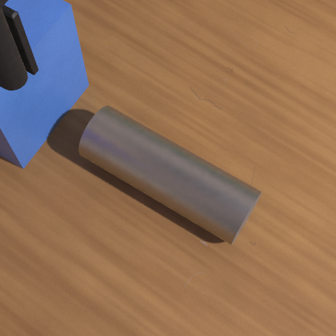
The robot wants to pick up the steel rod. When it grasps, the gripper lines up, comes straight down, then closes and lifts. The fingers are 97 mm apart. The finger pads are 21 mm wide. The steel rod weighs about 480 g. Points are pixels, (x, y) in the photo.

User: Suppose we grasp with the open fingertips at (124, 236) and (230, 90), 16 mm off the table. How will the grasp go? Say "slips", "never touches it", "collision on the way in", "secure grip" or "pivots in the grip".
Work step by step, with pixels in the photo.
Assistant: Way in: clear.
The fingers overlap it by 14 mm from their tips.
Width at the pads: 28 mm
Once gripped, the pads press on it about 10° from head-on.
Weight: about 480 g
Center of mass: (168, 173), 1 mm horizontally from the middle of where it's gripped
The pads can hold that.
Answer: secure grip
